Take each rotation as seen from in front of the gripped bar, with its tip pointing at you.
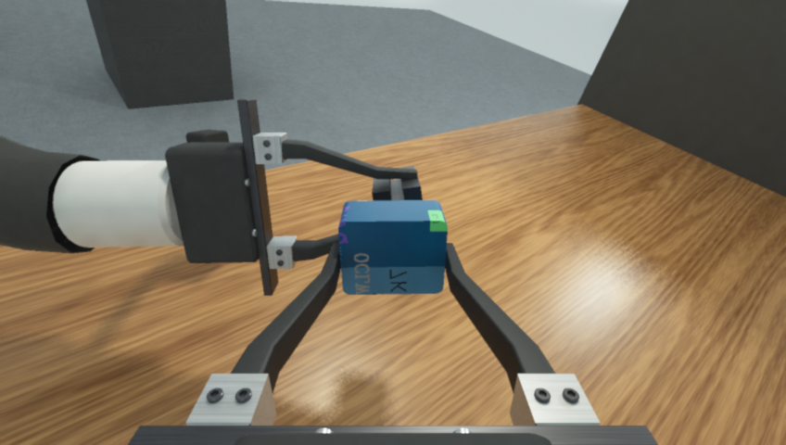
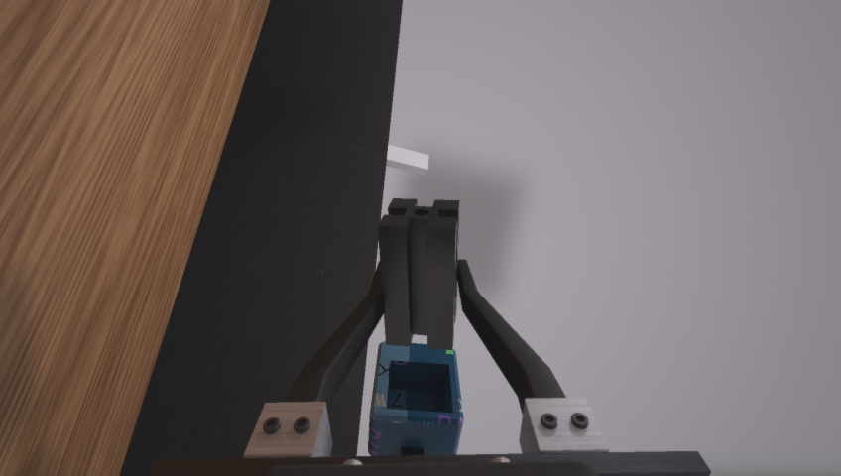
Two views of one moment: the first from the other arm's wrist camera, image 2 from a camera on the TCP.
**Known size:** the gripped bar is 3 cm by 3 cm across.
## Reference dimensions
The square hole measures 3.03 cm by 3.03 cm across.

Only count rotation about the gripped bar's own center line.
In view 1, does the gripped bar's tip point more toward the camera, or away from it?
toward
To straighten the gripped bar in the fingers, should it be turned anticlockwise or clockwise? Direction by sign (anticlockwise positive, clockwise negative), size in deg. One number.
-8
